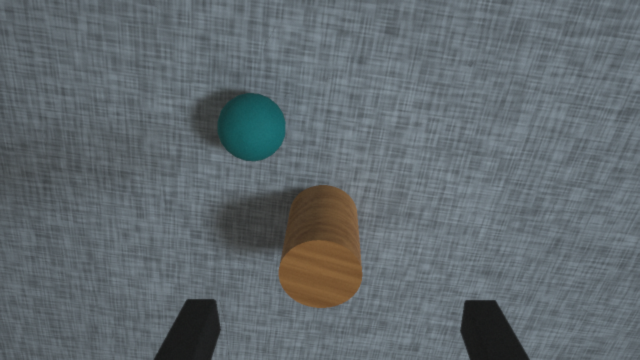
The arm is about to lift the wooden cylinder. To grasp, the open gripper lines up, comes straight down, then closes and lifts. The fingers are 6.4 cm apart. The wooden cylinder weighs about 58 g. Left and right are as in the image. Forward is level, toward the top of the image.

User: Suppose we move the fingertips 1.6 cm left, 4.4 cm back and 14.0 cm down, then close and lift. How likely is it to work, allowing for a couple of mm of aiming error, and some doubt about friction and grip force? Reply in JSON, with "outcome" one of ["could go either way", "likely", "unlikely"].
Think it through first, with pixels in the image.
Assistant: Open fingertips: (254, 204) and (362, 204)
Their height above the table: 2.2 cm
Way in: clear.
The fingers overlap it by 4.1 cm from their tips.
They meet a corner or a slope.
That's too steep for friction to hold.
Answer: {"outcome": "unlikely"}

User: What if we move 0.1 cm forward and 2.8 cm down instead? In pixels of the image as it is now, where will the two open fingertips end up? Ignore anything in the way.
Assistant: (238, 250) and (440, 250)

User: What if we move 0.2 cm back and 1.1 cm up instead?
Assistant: (209, 352) and (472, 354)

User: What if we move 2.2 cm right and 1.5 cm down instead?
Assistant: (305, 281) and (527, 281)

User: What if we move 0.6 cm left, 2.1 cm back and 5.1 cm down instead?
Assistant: (240, 263) and (405, 263)

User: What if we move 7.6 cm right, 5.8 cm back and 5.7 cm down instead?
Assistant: (436, 329) and (587, 330)

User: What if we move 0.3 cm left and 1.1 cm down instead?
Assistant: (215, 288) and (440, 289)
